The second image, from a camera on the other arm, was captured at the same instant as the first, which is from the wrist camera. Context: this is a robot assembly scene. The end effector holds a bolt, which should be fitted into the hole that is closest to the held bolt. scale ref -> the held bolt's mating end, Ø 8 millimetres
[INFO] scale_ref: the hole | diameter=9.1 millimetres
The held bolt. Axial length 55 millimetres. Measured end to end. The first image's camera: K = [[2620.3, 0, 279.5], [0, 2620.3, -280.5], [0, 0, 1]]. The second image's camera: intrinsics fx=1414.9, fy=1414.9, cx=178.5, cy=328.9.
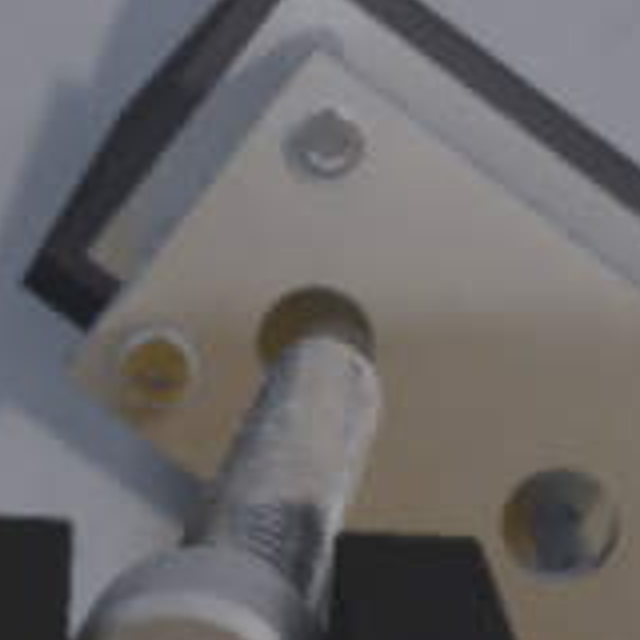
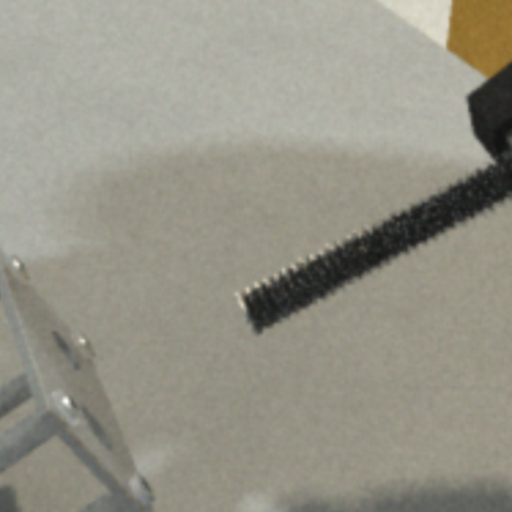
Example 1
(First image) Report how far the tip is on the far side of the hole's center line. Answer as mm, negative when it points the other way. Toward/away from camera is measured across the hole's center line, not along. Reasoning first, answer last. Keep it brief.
The first image: tip at (323, 396), hole at (315, 344)
The second image: tip at (246, 314), hole at (96, 428)
Let g be the gap along the axis, d the offset away from the first image's camera, and s the offset to the right in the first image
s ≈ 0.3 mm
In the first image it looks 3.3 mm out along the axis: 0.3 g + 0.95 d = 3.3
In the second image it looks 29.7 mm out along the axis: 0.98 g + 0.17 d + 0.04 s = 29.7
Solving: g = 31.4 mm, d = -6.4 mm
=> -6.4

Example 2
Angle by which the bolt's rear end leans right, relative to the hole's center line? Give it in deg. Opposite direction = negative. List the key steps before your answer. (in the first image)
Tip at (323, 396)
30 mm back along its center line: (259, 548)
If it were straight, that would be at (337, 582)
The difference has a component of 75.9 px left
At about 18.63 px/mm, that's 75.9 / 18.63 = 4.1 mm
Its rear end leans asin(4.1 / 30) = 8° that way, so its tip points right
=> -8

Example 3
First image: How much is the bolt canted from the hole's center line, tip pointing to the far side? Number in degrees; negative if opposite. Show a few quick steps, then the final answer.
Tip at (323, 396)
30 mm back along its center line: (259, 548)
If it were straight, that would be at (337, 582)
The difference has a component of 37.5 px to the near side
At about 18.13 px/mm, that's 37.5 / 18.13 = 2.1 mm
Its rear end leans asin(2.1 / 30) = 4° that way, so its tip points to the far side
=> 4
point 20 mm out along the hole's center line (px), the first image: (322, 434)
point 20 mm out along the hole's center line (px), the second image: (196, 360)
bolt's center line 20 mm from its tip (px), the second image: (358, 255)
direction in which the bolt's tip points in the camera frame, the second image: [-0.87, 0.46, 0.19]
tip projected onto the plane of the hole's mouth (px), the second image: (85, 424)
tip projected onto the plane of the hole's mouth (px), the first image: (312, 261)

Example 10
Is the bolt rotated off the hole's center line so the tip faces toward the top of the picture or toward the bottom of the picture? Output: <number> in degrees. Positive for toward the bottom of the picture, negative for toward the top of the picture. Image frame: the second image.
-7

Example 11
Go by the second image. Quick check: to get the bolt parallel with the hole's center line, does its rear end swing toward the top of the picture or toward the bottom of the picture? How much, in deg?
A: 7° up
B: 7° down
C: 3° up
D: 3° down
A
